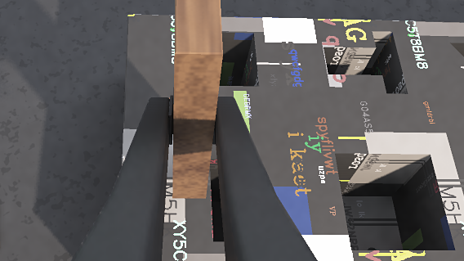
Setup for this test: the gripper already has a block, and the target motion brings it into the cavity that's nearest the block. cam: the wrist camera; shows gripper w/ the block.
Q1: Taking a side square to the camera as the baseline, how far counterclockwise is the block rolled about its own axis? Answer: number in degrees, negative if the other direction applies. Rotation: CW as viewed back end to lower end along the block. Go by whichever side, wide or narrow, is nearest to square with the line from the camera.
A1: 3
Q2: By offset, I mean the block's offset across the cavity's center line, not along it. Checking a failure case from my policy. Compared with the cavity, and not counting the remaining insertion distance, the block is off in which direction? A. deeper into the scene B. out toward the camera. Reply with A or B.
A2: A
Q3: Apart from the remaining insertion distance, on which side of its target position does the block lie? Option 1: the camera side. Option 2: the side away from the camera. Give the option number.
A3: 2
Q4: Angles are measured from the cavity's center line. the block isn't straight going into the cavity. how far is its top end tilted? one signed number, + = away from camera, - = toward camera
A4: +2°
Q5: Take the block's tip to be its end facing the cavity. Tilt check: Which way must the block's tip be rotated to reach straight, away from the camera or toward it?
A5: The tip must be rotated 2° away from the camera.
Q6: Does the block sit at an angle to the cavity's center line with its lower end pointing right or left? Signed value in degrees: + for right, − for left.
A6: 3
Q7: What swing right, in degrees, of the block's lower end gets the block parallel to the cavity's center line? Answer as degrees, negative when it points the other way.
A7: -3
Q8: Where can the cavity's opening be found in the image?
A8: (233, 199)
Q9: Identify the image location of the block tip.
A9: (188, 163)
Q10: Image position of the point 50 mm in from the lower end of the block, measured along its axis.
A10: (194, 68)
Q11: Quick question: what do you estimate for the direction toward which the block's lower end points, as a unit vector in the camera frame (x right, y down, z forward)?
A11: [-0.02, 0.57, 0.82]
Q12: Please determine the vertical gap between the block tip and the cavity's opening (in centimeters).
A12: 1.1 cm
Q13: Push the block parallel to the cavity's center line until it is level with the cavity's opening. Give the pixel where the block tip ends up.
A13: (186, 177)
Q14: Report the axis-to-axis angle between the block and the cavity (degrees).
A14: 4°
